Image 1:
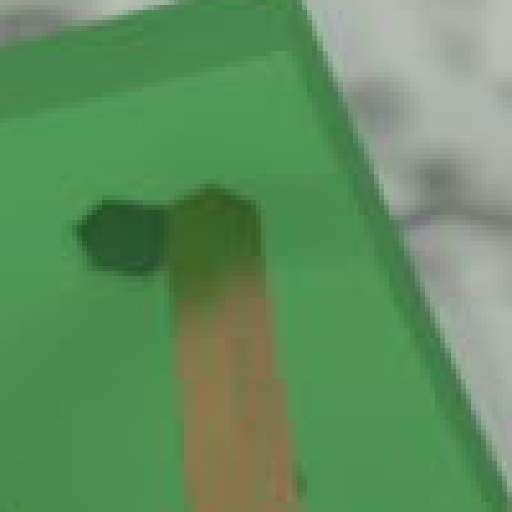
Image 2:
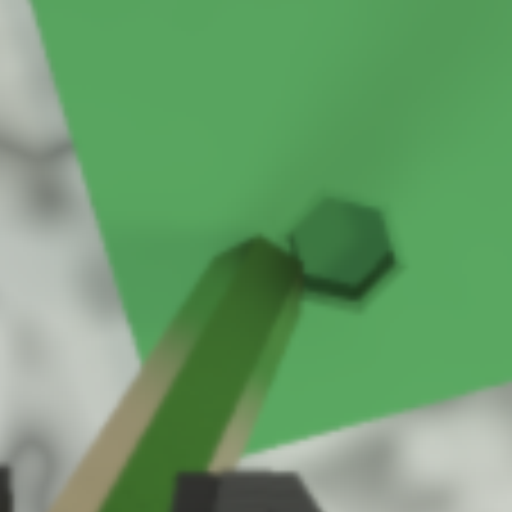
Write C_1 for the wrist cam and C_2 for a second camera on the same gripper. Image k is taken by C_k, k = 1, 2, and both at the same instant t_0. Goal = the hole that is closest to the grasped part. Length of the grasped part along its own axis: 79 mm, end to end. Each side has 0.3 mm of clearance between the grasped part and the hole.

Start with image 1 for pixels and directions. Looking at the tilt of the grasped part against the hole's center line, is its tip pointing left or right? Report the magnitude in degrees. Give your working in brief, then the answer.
Tip at (210, 223)
30 mm back along its center line: (236, 466)
If it were straight, that would be at (198, 493)
The difference has a component of 35.9 px right
At about 15.11 px/mm, that's 35.9 / 15.11 = 2.4 mm
Its tail end leans asin(2.4 / 30) = 5° that way, so its tip points left
So: left, 5 deg
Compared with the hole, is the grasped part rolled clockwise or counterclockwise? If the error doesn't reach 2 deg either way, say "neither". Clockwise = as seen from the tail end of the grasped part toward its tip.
clockwise
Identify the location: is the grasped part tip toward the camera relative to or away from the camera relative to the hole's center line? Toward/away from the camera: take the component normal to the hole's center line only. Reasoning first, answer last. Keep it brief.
Tip at (210, 223), hole at (128, 245)
Gap along the axis ≈ 0.6 mm
Pushed straight in, it lands at (211, 219)
Its miss has a component of 31.8 px toward the camera
Scale that way ≈ 9.71 px/mm
Offset = 31.8 / 9.71 = 3.3 mm
So: toward
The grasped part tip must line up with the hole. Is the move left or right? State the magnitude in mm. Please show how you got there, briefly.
Tip at (210, 223), hole at (128, 245)
Gap along the axis ≈ 0.6 mm
Pushed straight in, it lands at (211, 219)
Its miss has a component of 80.2 px right
Scale that way ≈ 12.98 px/mm
Offset = 80.2 / 12.98 = 6.2 mm
So: left, 6.2 mm
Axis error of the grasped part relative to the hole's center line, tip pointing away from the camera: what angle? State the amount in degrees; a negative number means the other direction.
5
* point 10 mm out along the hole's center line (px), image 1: (121, 327)
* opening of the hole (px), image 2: (341, 250)
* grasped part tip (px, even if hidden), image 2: (258, 283)
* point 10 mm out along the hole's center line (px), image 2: (342, 268)
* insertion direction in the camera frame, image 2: [-0.04, -0.24, 0.97]
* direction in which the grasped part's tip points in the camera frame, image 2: [0.05, -0.31, 0.95]
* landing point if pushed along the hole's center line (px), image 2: (258, 282)
